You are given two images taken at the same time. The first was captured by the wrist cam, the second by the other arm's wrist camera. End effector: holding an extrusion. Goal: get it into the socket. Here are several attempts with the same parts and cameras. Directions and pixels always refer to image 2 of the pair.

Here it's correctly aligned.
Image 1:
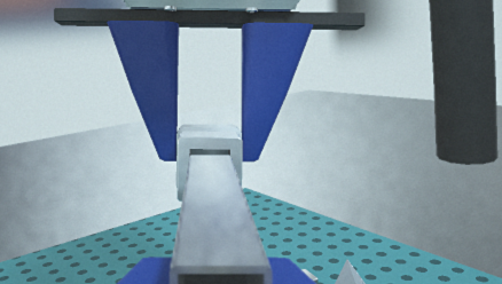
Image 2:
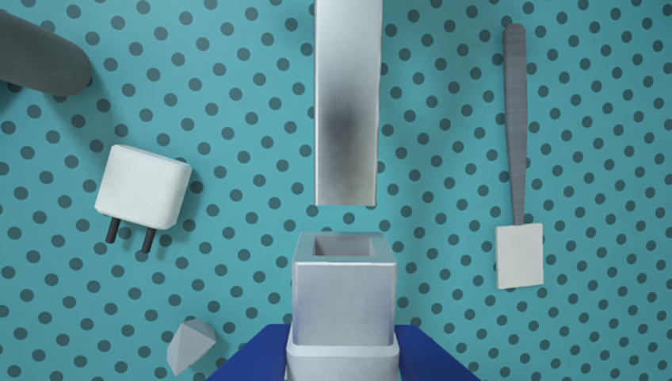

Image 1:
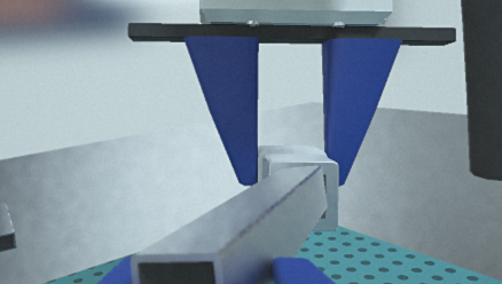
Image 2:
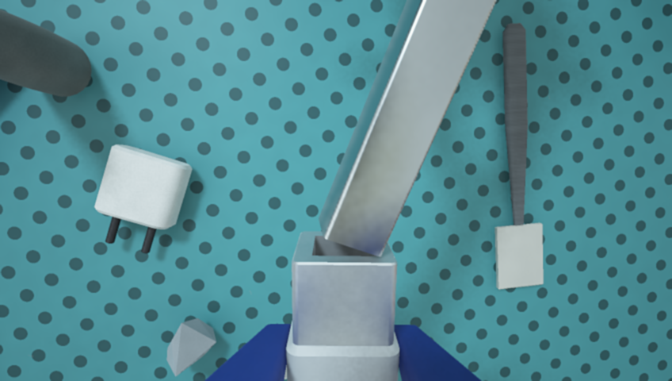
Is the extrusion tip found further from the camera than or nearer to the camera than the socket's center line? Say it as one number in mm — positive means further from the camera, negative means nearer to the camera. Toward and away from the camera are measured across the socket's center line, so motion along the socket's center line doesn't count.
-3.5
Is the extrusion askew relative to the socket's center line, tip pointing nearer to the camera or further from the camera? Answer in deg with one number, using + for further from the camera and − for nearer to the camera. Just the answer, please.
0.0

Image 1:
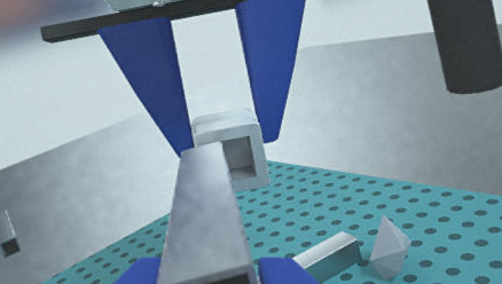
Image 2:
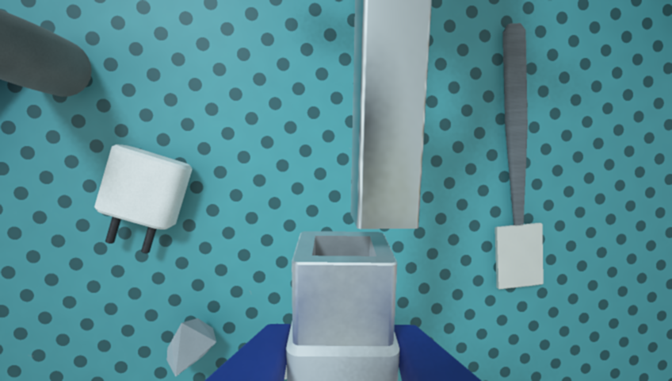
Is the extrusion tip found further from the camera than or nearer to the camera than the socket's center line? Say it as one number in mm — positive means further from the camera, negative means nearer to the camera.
-0.4
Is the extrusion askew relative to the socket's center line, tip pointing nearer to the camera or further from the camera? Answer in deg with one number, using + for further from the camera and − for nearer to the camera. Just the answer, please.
0.0

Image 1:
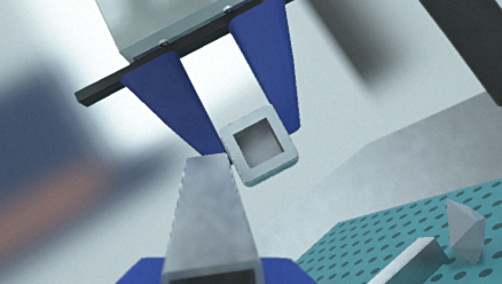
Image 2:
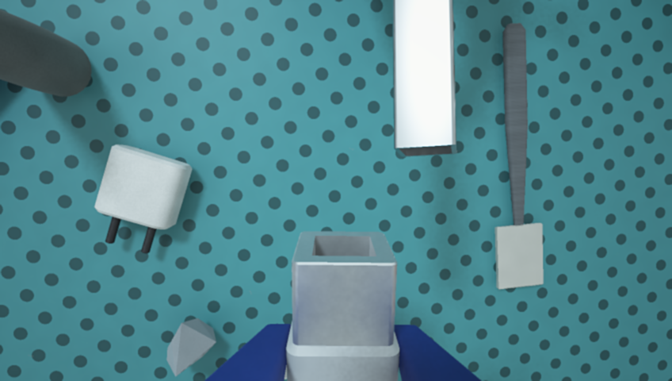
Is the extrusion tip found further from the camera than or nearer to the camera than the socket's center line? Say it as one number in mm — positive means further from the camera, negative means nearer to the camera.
+7.7
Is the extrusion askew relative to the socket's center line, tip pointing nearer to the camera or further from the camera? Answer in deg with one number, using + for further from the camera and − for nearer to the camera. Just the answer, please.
-14.0

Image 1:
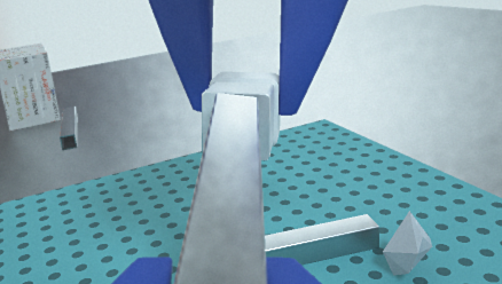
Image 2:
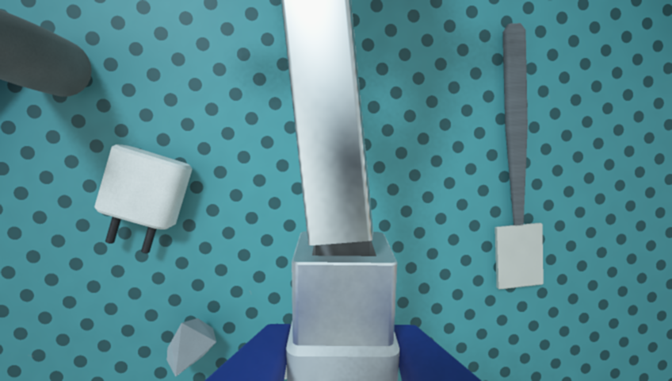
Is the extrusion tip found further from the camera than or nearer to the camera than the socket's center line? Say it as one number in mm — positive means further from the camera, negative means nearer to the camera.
-5.2
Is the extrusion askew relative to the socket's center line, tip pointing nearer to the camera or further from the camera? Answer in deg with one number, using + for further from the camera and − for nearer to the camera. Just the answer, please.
-5.9
